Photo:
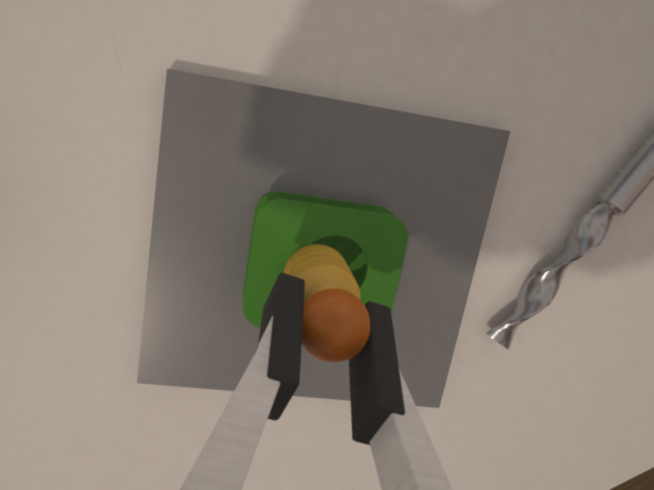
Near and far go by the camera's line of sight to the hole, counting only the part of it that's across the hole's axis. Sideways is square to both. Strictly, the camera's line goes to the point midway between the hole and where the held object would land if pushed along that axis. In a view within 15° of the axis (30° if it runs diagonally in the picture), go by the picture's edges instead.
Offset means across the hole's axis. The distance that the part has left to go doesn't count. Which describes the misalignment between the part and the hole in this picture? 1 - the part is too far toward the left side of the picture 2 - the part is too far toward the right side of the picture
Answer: 1
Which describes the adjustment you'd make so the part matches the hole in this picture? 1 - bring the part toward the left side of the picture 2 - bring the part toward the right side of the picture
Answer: 2
